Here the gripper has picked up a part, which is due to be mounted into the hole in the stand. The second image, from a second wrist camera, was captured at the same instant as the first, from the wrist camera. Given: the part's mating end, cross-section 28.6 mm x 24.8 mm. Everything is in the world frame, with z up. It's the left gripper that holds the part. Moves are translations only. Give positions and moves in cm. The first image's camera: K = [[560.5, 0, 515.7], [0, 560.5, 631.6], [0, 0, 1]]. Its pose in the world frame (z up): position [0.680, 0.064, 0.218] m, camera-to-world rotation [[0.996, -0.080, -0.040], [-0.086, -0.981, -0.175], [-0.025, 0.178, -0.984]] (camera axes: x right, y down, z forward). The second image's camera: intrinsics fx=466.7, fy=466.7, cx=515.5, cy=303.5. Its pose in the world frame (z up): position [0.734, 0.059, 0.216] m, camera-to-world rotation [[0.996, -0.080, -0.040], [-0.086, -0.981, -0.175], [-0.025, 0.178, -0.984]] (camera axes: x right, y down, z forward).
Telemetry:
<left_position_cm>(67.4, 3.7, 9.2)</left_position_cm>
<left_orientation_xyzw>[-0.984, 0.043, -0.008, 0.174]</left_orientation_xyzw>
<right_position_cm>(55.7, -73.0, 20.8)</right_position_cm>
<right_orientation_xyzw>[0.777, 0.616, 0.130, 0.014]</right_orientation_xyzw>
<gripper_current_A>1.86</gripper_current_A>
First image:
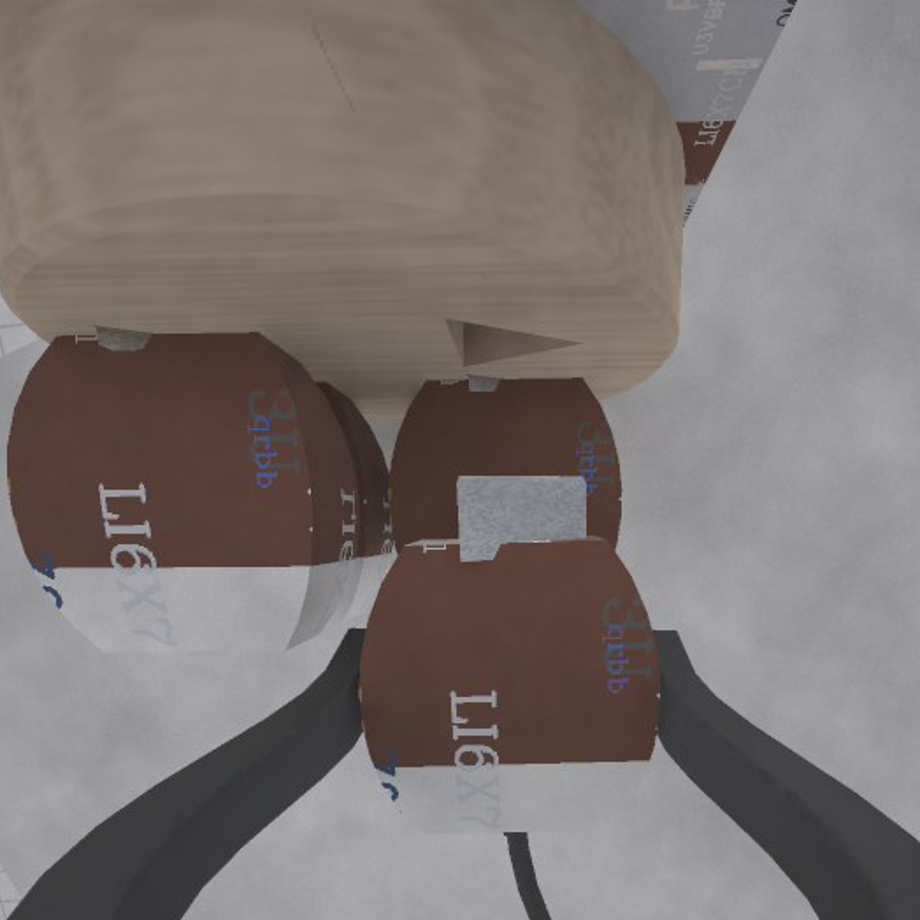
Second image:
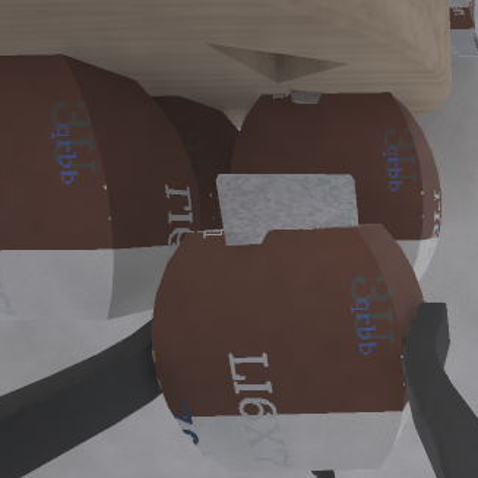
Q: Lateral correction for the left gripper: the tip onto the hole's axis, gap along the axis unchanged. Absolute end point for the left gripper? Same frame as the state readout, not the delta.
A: (67.3, 3.7, 8.7)

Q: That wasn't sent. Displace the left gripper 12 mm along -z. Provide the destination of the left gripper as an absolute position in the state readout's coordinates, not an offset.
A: (67.4, 3.7, 8.0)
